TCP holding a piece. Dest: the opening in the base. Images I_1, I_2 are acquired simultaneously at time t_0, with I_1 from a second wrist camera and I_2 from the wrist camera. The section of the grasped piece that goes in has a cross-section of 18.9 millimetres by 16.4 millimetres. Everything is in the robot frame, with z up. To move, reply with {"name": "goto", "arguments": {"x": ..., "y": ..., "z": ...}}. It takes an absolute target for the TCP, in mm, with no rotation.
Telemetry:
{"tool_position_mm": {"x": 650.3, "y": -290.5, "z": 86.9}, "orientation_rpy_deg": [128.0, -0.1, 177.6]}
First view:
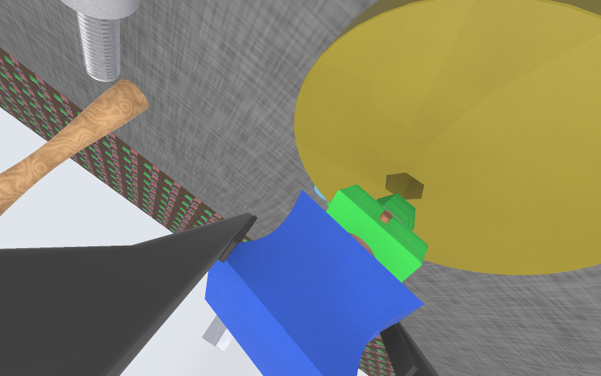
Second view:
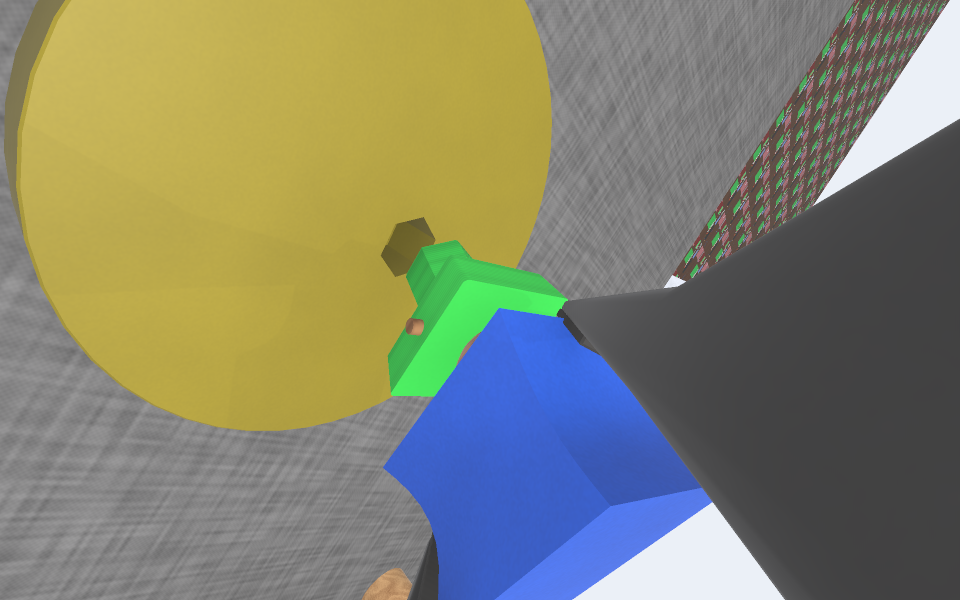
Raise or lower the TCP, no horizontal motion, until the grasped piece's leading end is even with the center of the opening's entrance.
{"name": "goto", "arguments": {"x": 650.3, "y": -290.5, "z": 70.9}}
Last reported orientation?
[128.0, -0.1, 177.6]
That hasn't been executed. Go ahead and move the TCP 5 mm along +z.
{"name": "goto", "arguments": {"x": 650.3, "y": -290.5, "z": 91.9}}
